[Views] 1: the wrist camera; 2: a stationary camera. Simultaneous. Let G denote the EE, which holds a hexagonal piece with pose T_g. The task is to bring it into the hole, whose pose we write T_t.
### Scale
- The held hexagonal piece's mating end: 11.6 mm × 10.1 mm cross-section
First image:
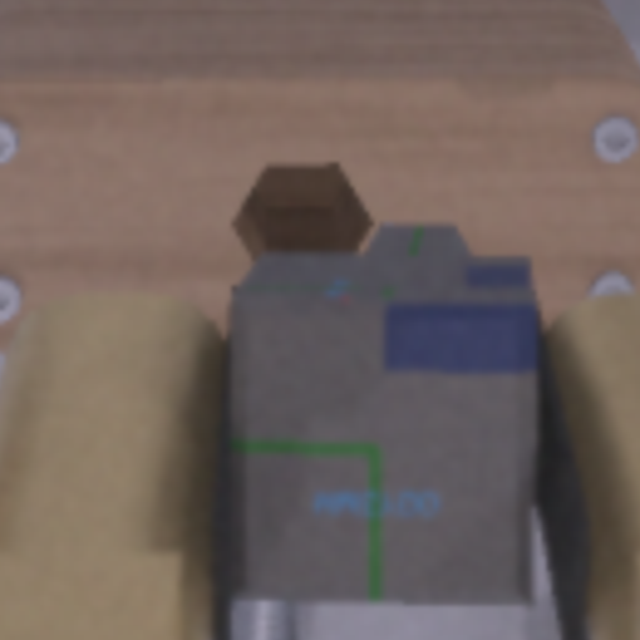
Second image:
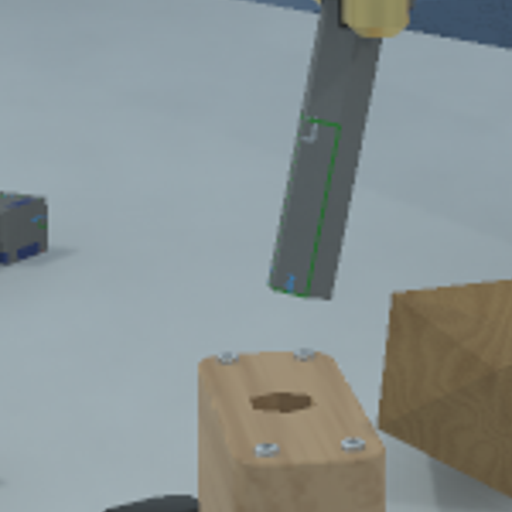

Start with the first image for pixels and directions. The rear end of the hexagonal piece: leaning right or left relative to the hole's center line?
left

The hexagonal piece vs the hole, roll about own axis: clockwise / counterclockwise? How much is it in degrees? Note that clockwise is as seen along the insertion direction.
0°

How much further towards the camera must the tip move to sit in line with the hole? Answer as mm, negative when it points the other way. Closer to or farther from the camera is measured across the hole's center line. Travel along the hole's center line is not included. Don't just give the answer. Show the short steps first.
The first image: tip at [417, 286], hole at [302, 223]
The second image: tip at [299, 292], hole at [282, 402]
Let g be the gap along the axis, d the offset away from the first image's camera, and s the offset to the right in the first image
s ≈ 8.9 mm
In the first image it looks 5.5 mm out along the axis: 0.3 g + 0.95 d - 0.06 s = 5.5
In the second image it looks 18.4 mm out along the axis: 0.95 g - 0.08 d - 0.29 s = 18.4
Solving: g = 22.0 mm, d = -0.6 mm
Answer: -0.6

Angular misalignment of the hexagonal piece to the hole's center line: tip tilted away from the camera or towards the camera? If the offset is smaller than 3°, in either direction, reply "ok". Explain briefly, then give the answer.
If it were straight, the hexagonal piece would be seen about 19° from end-on
It's seen about 7° from end-on
Its rear end leans 19 - 7 = 12° towards the camera, so its tip points away from the camera
Answer: away
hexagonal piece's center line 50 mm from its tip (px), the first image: [395, 388]
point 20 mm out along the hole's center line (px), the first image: [307, 298]
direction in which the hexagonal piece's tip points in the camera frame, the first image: [0.07, 0.02, 1.00]
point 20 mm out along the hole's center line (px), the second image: [282, 290]
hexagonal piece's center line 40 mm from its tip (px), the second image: [344, 59]
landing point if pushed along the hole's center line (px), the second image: [299, 416]
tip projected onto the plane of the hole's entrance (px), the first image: [402, 205]
